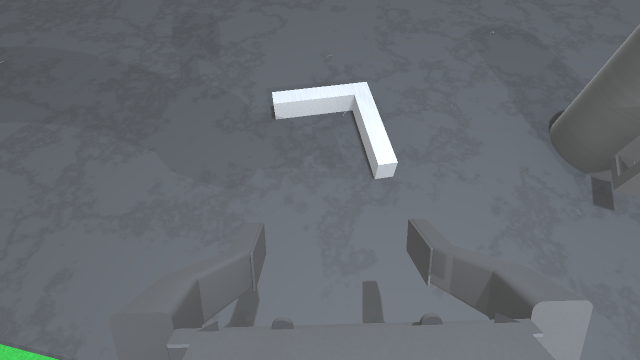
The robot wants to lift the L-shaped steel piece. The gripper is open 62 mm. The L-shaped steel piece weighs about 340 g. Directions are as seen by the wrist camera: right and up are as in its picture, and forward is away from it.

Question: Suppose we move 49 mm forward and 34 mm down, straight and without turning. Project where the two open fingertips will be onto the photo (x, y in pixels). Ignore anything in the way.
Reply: [279, 279] and [384, 276]

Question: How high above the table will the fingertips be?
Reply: 14 mm

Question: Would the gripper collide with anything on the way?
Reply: No

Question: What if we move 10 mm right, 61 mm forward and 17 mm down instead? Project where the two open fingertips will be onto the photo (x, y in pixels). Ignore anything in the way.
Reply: [298, 247] and [396, 245]

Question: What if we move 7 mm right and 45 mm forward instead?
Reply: [291, 223] and [398, 221]

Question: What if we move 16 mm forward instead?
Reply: [271, 232] and [398, 229]

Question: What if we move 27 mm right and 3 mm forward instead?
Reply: [327, 236] and [466, 233]
